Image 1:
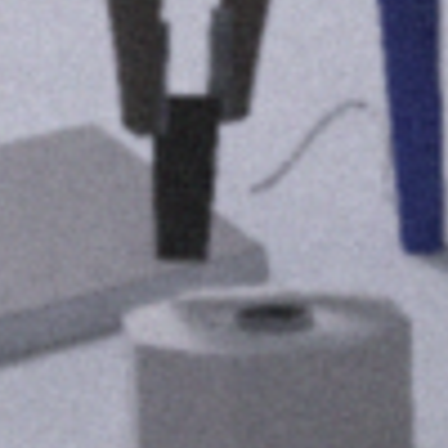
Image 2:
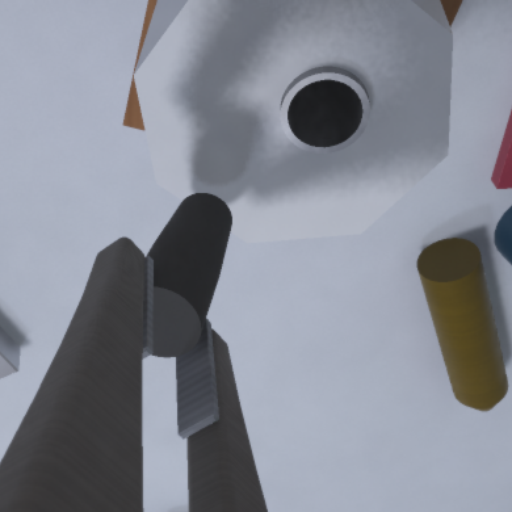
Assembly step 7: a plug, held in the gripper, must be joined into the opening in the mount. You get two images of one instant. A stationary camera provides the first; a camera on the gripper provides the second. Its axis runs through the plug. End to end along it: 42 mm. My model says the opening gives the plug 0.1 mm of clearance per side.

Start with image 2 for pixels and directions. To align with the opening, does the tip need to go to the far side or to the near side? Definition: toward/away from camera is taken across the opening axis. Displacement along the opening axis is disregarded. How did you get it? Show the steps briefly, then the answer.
Image 2: tip at x=204, y=217, opening at x=324, y=114
Image 1: tip at x=181, y=259, opening at x=274, y=312
Let g be the gap along the axis, d the offset away from image 2's camera, and s the offset to the right in image 2
s ≈ -26.1 mm
In image 2 it looks 20.2 mm out along the axis: 0.46 g + 0.88 d + 0.13 s = 20.2
In image 1 it looks 14.3 mm out along the axis: 0.97 g - 0.25 s = 14.3
Solving: g = 8.0 mm, d = 22.6 mm
=> near side
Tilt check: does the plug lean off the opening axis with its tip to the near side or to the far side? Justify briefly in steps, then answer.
Tip at x=204, y=217
30 mm back along its center line: x=173, y=288
If it were straight, that would be at x=194, y=299
The difference has a component of 8.4 px to the near side
At about 3.77 px/mm, that's 8.4 / 3.77 = 2.2 mm
Its tail end leans asin(2.2 / 30) = 4° that way, so its tip points to the far side
=> far side
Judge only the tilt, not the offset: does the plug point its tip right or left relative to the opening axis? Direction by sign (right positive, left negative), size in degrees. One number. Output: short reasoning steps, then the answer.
Tip at x=204, y=217
30 mm back along its center line: x=173, y=288
If it were straight, that would be at x=194, y=299
The difference has a component of 20.4 px left
At about 4.83 px/mm, that's 20.4 / 4.83 = 4.2 mm
Its tail end leans asin(4.2 / 30) = 8° that way, so its tip points right
=> 8
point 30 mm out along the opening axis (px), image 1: x=270, y=193
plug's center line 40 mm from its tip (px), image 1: x=187, y=102
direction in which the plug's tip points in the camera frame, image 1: [-0.05, 1.00, 0.07]
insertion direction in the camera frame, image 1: [0.00, 0.98, 0.22]
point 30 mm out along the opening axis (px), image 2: x=330, y=187
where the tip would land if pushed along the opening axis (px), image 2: x=207, y=198
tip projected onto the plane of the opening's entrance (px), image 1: x=182, y=291
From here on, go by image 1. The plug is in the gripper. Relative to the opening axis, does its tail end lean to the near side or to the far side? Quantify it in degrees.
far side, 8°
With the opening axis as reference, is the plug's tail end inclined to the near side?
no
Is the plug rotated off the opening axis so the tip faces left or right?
left
